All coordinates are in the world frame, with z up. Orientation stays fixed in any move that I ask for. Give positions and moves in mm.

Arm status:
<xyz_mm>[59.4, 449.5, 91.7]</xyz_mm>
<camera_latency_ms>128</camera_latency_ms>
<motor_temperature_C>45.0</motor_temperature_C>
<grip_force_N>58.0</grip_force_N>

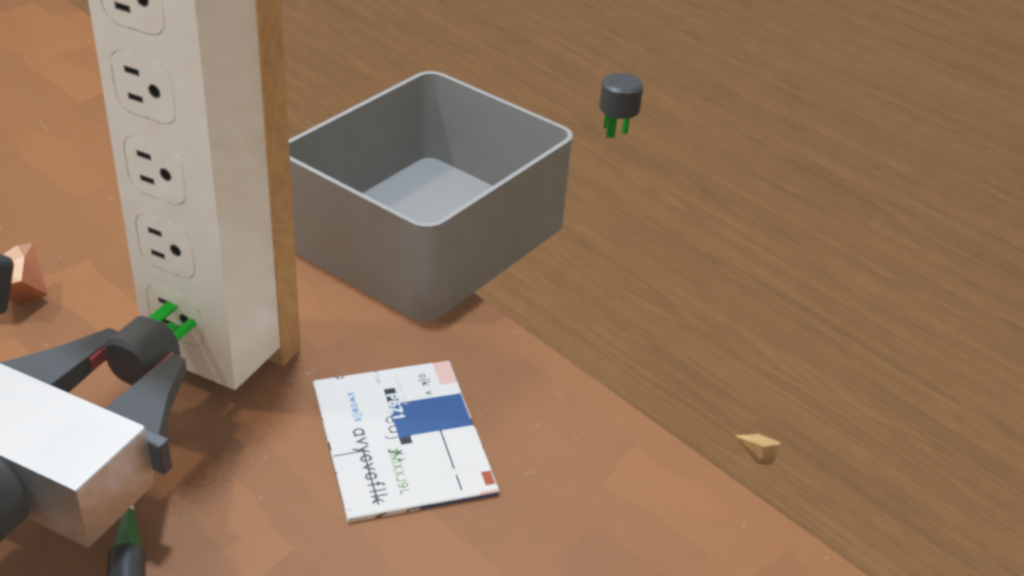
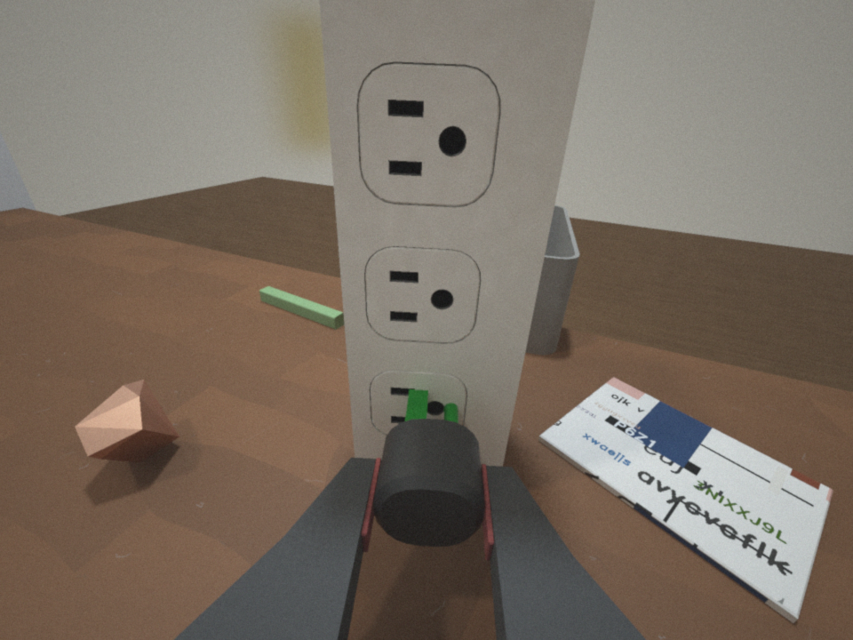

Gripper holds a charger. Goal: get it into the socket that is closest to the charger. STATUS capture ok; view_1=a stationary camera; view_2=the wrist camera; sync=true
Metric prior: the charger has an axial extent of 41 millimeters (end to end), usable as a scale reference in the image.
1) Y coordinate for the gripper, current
449.5 mm
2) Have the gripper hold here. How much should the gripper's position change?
[0.0, 0.0, 0.0]
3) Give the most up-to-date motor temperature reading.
45.0 C
